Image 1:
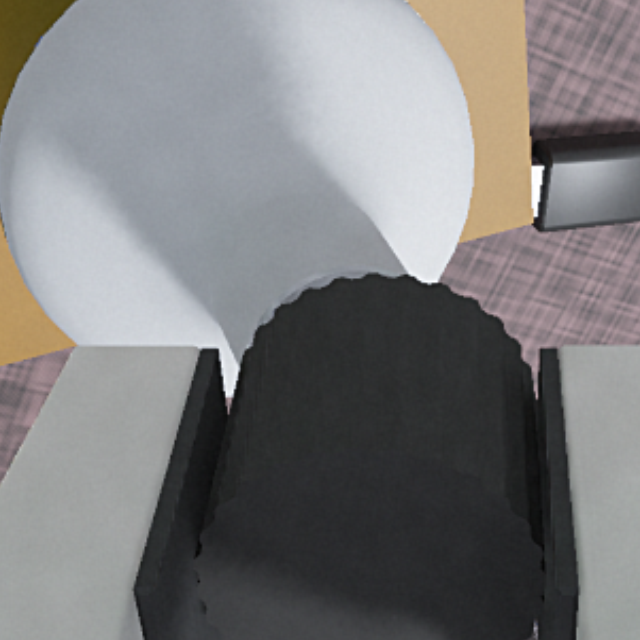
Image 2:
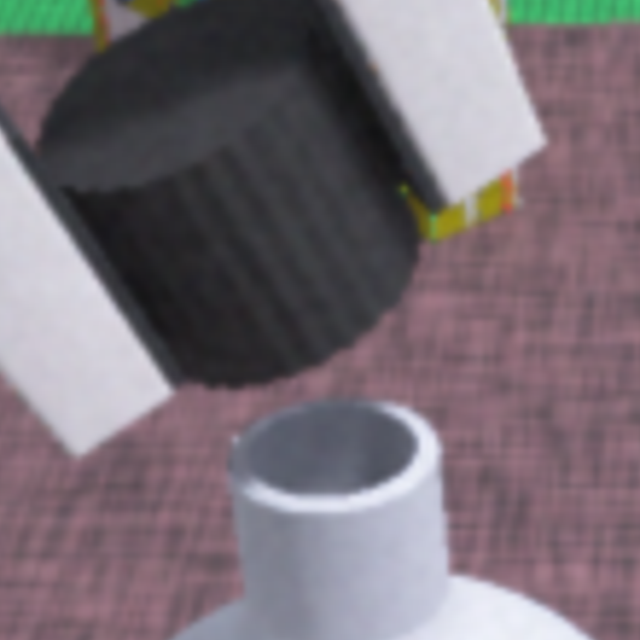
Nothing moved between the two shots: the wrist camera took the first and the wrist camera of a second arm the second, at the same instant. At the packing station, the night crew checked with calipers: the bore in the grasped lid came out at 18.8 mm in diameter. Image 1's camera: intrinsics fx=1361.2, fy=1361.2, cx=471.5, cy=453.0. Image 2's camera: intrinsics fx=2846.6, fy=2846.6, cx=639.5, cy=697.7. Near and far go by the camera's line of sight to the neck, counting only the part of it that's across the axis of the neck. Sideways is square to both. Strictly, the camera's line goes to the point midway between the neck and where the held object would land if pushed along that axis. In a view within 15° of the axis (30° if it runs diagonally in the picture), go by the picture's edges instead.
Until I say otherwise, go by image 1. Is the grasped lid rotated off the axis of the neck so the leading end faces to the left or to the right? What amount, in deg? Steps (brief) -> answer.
Leading end at (386,402)
20 mm back along its center line: (371,579)
If it were straight, that would be at (482,567)
The difference has a component of 101.6 px to the left
At about 14.99 px/mm, that's 101.6 / 14.99 = 6.8 mm
Its rear end leans asin(6.8 / 20) = 20° that way, so its leading end points to the right
Final answer: 20 degrees right

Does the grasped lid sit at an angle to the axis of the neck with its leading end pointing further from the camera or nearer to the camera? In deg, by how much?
9 degrees further

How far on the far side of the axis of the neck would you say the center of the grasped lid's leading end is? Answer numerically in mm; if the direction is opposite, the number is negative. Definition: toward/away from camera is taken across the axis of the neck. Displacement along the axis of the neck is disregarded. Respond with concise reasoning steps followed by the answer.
Image 1: leading end at (386,402), neck at (344,355)
Image 2: leading end at (292,288), neck at (332,450)
Let g be the gap along the axis, d the offset away from image 1's camera, and s the offset to the right in image 1
s ≈ 1.1 mm
In image 1 it looks 4.8 mm out along the axis: 0.61 g + 0.8 d - 0.01 s = 4.8
In image 2 it looks 13.3 mm out along the axis: 0.85 g - 0.41 d + 0.34 s = 13.3
Solving: g = 13.2 mm, d = -4.1 mm
Final answer: -4.1

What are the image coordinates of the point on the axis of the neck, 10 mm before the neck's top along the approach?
(380,420)

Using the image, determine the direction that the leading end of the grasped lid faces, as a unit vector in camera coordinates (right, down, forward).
[0.00, -0.62, 0.79]

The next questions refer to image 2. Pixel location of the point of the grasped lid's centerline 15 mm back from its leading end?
(205,145)

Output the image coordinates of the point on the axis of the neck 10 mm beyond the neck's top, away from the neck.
(320,345)

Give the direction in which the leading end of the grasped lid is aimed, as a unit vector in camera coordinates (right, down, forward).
[0.36, 0.63, 0.68]

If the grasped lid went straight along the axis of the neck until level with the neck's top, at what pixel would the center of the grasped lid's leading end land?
(308,428)

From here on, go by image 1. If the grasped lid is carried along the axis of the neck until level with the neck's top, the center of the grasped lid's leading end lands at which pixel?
(336,315)

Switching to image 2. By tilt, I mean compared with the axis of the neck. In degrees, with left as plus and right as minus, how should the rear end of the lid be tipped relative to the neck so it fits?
-21°

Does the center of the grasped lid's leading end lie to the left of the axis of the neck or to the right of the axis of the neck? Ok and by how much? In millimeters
1.8 mm left

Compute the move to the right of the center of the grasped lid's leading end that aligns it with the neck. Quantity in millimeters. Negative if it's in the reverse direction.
1.8

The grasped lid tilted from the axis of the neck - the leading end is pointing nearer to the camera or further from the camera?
further

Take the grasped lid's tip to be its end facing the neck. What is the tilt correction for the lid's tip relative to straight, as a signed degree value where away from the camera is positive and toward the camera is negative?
-6°
